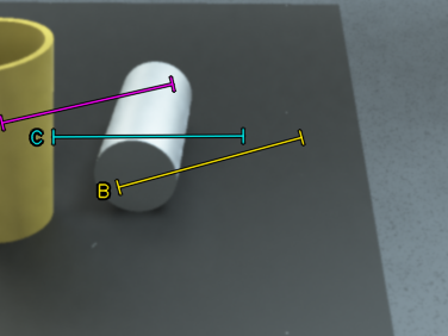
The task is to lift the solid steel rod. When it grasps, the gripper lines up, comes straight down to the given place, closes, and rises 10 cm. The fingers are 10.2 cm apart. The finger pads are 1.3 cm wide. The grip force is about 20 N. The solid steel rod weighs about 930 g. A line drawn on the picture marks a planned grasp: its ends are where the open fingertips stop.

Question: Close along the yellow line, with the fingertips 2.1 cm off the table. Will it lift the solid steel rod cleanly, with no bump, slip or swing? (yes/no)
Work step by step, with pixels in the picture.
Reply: Open fingertips: (118, 187) and (301, 137)
Way in: clear.
The fingers overlap it by 1.9 cm from their tips.
They meet a corner or a slope.
That's too steep for friction to hold.
Answer: no
